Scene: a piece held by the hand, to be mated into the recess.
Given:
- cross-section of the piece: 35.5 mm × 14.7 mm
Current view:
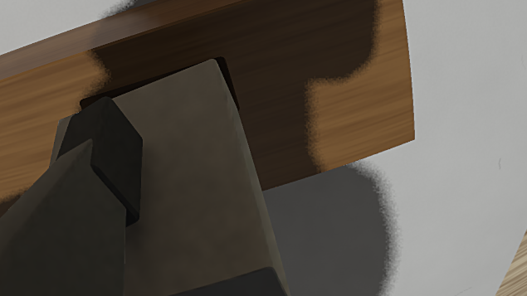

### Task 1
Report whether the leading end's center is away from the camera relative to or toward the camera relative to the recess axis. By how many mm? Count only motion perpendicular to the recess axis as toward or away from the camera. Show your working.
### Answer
Leading end at x=147, y=116, recess at x=159, y=106
Gap along the axis ≈ 12.7 mm
Pushed straight in, it lands at x=149, y=90
Its miss has a component of 15.5 px toward the camera
Scale that way ≈ 3.79 px/mm
Offset = 15.5 / 3.79 = 4.1 mm
Answer: Toward, 4.1 mm

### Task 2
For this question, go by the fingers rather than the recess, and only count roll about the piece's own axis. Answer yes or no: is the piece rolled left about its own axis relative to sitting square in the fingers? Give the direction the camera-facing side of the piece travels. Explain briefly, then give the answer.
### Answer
Across its leading end, its midline runs from x=74, y=144 to x=227, y=85
Square in the fingers, that would run from x=81, y=152 to x=221, y=75
So it's rolled about 9° right
Answer: No

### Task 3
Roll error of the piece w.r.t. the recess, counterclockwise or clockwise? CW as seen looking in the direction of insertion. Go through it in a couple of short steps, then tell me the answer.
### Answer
Across its leading end, its midline runs from x=74, y=144 to x=227, y=85
Matched to the recess, that would run from x=70, y=138 to x=229, y=91
So it's rolled about 5° counterclockwise
Answer: Counterclockwise

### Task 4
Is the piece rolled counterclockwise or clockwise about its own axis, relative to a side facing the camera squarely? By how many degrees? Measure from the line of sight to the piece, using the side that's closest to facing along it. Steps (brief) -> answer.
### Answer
Across its leading end, its midline runs from x=74, y=144 to x=227, y=85
Square to the camera, that would run from x=63, y=119 to x=231, y=112
So it's rolled about 23° counterclockwise
Answer: Counterclockwise, 23°

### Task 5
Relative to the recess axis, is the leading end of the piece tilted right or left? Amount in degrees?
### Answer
Left, 3°

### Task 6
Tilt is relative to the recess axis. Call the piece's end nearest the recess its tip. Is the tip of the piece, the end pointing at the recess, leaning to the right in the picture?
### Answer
No

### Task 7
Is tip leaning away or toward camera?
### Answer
toward

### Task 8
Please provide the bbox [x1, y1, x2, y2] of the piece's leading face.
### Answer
[56, 56, 238, 166]

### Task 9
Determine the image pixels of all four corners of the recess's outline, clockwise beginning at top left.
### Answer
x=77, y=100, x=224, y=55, x=240, y=111, x=101, y=151

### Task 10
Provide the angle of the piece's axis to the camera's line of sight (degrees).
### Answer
37°

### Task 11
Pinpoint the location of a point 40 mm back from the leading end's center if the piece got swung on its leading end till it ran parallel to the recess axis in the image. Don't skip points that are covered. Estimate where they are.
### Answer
x=138, y=257

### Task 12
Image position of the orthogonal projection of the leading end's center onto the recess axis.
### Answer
x=159, y=133

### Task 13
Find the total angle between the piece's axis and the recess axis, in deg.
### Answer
9°
